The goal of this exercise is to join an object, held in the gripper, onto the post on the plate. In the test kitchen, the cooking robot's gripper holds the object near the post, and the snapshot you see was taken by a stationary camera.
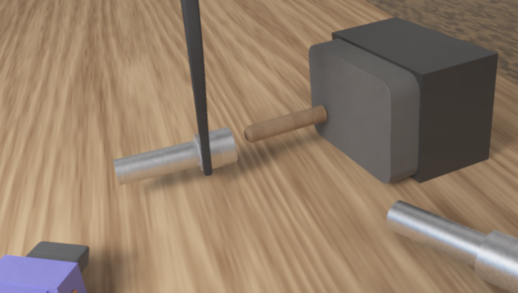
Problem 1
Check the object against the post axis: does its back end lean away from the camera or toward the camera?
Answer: away
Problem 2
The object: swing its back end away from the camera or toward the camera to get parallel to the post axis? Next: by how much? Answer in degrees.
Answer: toward, 5°
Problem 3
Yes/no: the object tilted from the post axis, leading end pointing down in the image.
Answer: yes
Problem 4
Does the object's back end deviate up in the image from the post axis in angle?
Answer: yes
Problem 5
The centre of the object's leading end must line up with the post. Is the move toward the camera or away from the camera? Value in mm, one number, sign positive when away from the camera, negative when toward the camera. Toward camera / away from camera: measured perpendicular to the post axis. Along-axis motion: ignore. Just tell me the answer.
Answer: +2.5
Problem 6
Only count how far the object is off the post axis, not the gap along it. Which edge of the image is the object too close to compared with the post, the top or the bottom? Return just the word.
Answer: bottom
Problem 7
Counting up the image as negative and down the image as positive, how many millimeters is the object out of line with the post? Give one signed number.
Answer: +2.9 mm
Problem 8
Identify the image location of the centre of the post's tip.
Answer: (245, 135)
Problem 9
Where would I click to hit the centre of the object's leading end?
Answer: (232, 144)
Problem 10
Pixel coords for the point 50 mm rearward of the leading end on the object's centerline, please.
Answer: (144, 165)
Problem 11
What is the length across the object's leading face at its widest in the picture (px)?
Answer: 37 px
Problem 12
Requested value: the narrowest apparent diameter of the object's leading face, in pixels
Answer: 7 px
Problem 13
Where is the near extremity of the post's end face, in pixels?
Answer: (247, 134)
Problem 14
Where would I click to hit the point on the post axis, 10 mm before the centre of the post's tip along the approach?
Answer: (229, 140)
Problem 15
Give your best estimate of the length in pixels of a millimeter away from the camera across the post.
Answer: 0.5
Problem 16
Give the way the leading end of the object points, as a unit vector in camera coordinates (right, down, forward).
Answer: [0.94, -0.23, 0.23]
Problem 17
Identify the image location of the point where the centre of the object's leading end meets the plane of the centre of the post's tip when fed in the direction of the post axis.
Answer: (248, 139)
